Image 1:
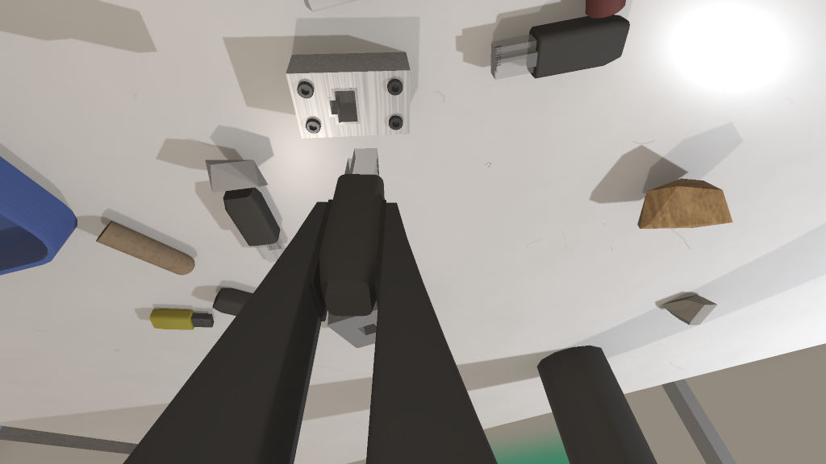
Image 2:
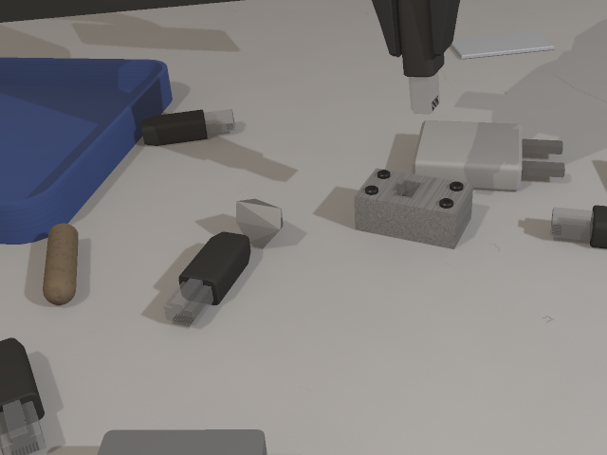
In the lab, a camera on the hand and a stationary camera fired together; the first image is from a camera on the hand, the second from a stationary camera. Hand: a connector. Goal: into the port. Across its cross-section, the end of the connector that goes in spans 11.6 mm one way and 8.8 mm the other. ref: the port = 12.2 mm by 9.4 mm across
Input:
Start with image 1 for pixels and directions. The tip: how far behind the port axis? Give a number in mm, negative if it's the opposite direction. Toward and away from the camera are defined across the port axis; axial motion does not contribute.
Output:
-1.1

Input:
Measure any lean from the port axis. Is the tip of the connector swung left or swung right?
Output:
It's swung right.

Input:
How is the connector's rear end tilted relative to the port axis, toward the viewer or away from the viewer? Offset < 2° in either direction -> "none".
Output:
none

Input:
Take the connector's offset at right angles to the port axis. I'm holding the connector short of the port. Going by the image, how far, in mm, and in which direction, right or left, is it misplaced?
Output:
7.0 mm, right
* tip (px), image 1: (367, 164)
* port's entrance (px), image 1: (346, 106)
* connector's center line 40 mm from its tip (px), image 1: (351, 270)
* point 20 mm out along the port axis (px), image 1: (345, 136)
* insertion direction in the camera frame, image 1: [-0.11, -0.73, 0.67]
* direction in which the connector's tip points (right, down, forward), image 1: [0.00, -0.72, 0.70]
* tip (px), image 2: (427, 108)
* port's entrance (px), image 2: (408, 189)
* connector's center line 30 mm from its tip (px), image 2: (421, 30)
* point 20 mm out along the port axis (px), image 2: (408, 145)
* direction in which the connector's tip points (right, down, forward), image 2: [0.14, 0.87, 0.47]
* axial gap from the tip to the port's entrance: 36.3 mm
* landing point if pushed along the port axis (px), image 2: (425, 191)
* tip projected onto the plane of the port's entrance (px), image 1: (365, 105)

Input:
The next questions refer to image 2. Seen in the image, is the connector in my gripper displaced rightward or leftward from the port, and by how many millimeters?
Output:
Rightward, 6.8 mm

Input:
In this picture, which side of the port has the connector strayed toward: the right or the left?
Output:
It has strayed toward the right.
